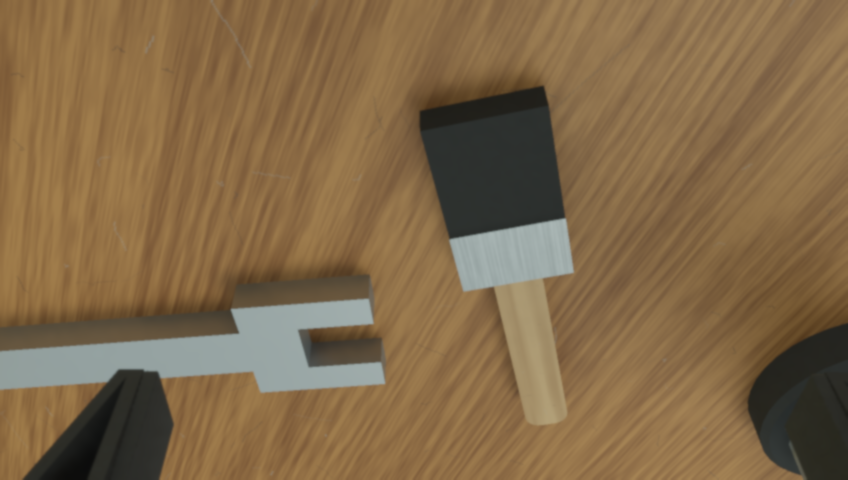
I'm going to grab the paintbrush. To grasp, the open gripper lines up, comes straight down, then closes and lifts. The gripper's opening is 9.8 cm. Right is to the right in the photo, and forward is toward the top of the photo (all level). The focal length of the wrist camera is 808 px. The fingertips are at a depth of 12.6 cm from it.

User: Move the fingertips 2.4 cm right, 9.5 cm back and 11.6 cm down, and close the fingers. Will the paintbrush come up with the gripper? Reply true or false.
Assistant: false

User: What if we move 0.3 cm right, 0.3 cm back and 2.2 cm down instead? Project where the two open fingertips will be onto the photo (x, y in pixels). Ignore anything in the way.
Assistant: [216, 308] and [762, 312]

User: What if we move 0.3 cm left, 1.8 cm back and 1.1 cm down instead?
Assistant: [184, 409] and [728, 411]

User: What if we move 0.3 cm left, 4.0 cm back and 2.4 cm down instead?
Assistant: [218, 425] and [682, 426]

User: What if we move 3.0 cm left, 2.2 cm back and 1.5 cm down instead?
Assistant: [48, 408] and [575, 410]

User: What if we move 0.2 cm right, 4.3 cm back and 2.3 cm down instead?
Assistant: [244, 438] and [704, 439]

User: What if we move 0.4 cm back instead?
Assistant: [171, 413] and [786, 415]
